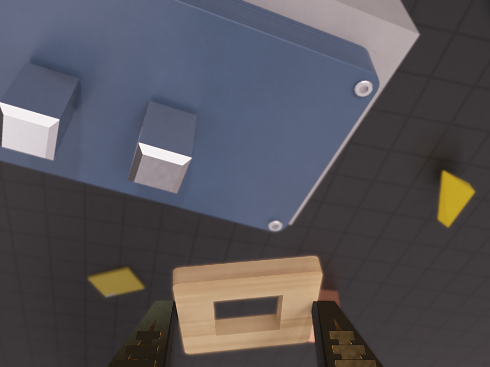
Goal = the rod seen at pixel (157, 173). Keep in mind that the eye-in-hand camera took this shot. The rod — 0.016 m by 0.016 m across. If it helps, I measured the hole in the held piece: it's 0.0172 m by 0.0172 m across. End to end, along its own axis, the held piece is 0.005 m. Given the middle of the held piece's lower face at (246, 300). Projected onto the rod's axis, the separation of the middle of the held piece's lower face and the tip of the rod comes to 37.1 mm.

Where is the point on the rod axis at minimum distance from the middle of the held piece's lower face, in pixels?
(137, 274)
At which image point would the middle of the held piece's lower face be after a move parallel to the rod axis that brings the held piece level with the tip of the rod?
(246, 200)
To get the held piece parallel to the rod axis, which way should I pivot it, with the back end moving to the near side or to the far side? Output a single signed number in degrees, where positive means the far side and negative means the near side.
-1
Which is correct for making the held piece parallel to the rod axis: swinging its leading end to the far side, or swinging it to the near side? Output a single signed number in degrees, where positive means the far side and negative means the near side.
1
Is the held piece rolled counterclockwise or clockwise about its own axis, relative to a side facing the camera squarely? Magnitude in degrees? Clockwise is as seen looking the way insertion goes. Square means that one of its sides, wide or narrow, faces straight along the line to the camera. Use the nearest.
Clockwise, 4°
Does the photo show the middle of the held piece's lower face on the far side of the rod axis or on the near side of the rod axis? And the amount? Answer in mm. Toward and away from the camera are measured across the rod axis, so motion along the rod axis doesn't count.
Far side, 7.9 mm
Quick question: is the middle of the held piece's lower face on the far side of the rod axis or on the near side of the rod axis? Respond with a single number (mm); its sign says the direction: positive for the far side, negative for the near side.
7.9
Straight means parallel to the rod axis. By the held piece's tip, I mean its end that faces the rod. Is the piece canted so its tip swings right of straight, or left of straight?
Left
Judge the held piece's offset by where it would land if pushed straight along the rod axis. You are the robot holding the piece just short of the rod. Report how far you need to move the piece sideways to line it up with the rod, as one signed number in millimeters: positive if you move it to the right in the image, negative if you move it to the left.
-28.0 mm
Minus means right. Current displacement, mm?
-28.0 mm
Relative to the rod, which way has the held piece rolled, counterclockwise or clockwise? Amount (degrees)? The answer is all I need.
Counterclockwise, 21°
